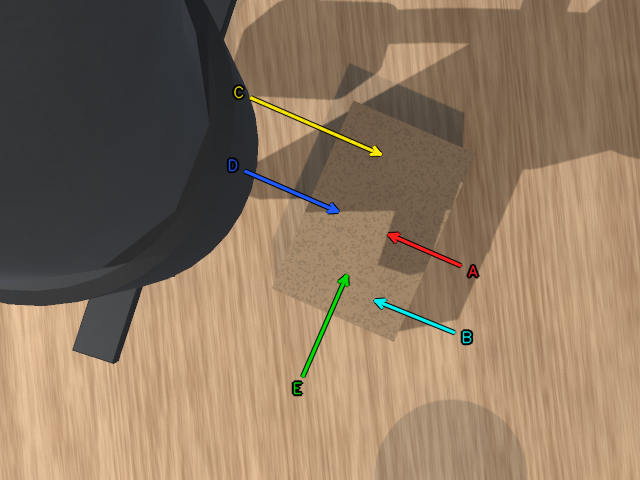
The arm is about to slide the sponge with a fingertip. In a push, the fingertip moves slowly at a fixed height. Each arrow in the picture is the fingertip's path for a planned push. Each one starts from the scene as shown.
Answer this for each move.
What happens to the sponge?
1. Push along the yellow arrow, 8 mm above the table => It slides, and turns clockwise by about 20° (seen from above).
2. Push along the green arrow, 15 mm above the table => It slides along with almost no turn.
